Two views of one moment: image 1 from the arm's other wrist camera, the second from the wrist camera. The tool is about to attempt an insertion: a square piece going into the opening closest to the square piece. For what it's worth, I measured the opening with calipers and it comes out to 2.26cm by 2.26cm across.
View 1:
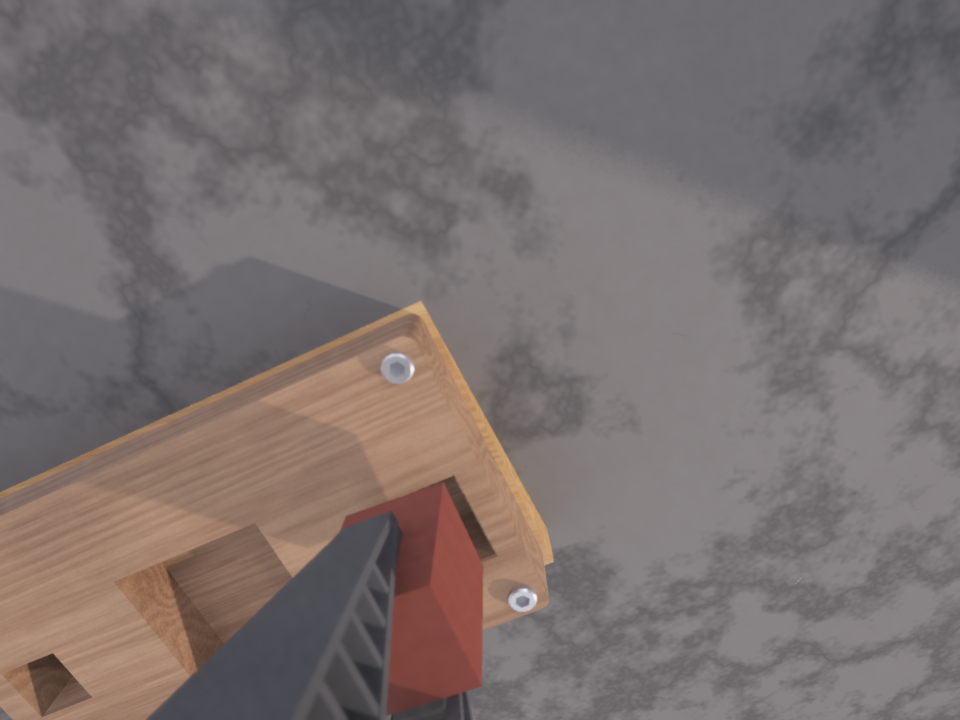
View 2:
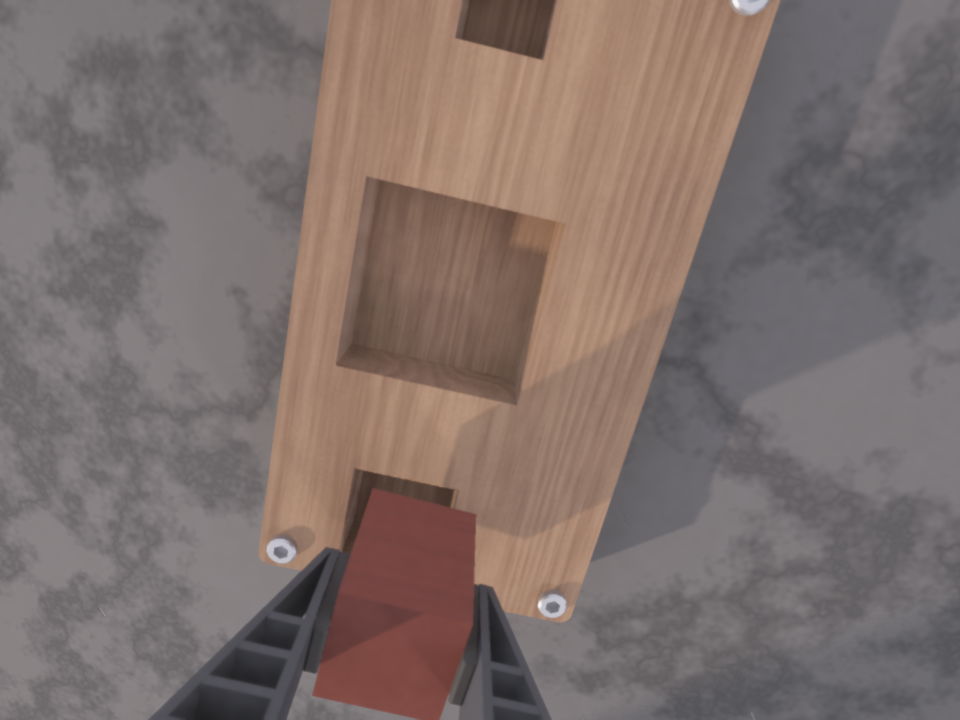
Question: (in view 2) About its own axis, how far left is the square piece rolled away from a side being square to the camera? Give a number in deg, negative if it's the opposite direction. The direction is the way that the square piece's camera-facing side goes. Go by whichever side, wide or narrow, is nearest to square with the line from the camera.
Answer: -5
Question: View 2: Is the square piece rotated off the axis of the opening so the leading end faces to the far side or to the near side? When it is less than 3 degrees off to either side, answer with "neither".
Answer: neither
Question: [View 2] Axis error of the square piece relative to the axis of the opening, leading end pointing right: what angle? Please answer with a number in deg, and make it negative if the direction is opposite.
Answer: -1
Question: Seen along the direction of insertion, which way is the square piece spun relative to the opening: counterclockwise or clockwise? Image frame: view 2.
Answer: It's spun clockwise.
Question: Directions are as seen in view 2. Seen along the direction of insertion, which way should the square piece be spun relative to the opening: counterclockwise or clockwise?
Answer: It should be spun counterclockwise.
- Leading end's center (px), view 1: [415, 541]
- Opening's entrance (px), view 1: [429, 534]
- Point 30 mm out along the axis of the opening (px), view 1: [416, 632]
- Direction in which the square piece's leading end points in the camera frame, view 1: [0.00, -0.33, 0.94]
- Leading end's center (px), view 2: [412, 544]
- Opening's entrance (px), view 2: [397, 523]
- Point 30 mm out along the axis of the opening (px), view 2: [373, 617]
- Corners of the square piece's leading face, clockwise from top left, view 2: [372, 488], [476, 514], [449, 597], [350, 574]
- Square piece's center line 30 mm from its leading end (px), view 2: [392, 650]
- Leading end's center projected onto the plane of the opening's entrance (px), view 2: [416, 525]
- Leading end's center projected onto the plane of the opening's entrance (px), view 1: [418, 521]
